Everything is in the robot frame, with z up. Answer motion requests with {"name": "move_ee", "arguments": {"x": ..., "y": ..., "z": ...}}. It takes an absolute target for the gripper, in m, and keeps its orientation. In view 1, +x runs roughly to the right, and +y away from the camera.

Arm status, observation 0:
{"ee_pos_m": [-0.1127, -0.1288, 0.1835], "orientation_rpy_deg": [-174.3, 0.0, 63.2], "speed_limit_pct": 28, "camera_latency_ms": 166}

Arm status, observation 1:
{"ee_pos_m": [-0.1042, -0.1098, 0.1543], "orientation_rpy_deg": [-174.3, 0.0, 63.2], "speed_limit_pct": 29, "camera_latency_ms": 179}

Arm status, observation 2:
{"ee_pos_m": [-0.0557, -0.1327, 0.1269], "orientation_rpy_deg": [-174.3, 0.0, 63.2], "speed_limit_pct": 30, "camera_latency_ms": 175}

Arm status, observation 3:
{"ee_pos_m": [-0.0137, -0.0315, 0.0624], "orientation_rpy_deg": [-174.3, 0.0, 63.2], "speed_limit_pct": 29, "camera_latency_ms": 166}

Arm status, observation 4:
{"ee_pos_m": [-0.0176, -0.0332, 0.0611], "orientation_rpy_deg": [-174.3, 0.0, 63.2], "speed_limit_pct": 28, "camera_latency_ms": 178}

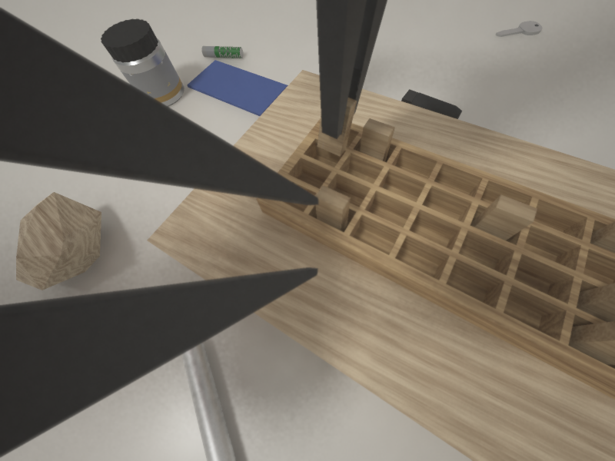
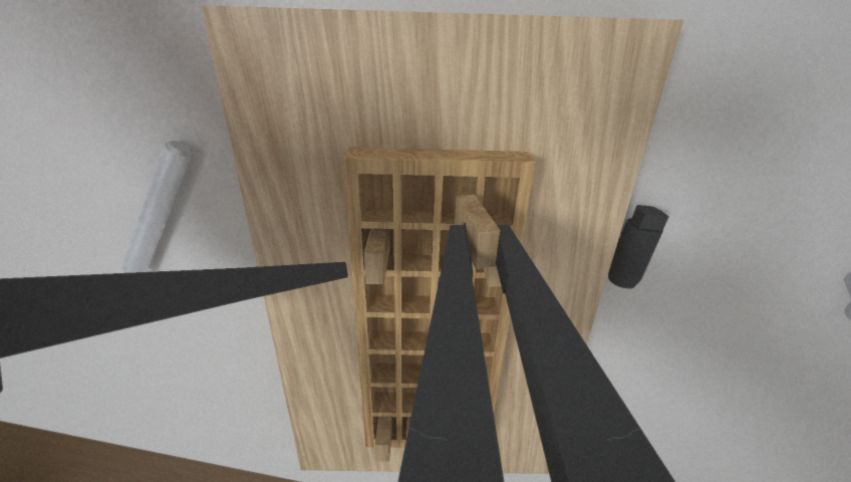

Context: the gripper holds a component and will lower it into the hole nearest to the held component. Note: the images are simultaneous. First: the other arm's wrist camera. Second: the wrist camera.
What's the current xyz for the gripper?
[-0.0176, -0.0332, 0.0611]
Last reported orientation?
[-174.3, 0.0, 63.2]
